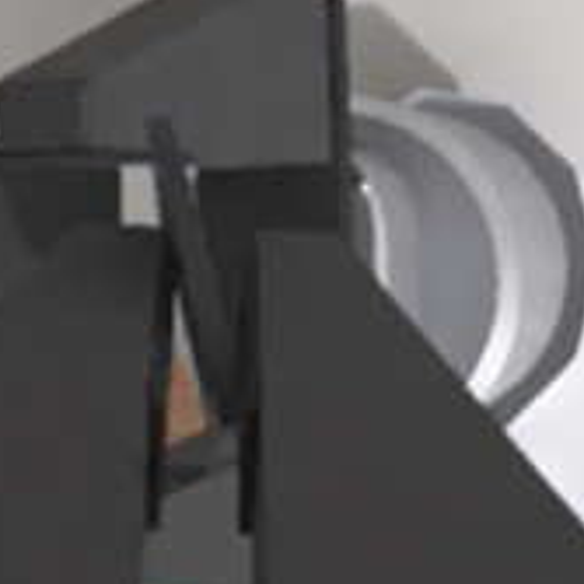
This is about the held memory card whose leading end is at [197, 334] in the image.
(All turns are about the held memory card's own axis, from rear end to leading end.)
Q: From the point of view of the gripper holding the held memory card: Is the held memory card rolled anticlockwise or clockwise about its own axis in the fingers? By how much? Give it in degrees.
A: Anticlockwise, 16°
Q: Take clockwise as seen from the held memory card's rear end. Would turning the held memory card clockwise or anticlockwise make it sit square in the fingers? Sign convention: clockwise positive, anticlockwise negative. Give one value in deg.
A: +16
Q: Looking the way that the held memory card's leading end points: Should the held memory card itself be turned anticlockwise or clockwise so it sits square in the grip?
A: Clockwise
